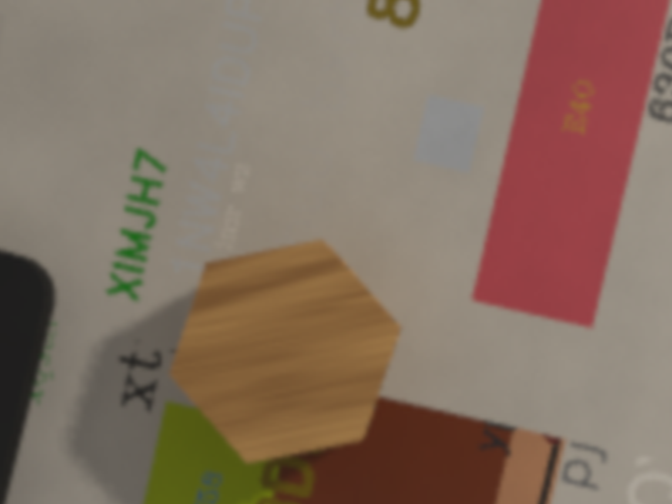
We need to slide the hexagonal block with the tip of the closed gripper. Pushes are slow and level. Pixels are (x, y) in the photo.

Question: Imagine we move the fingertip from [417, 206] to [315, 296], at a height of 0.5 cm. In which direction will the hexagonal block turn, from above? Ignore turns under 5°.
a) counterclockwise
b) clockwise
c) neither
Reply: a
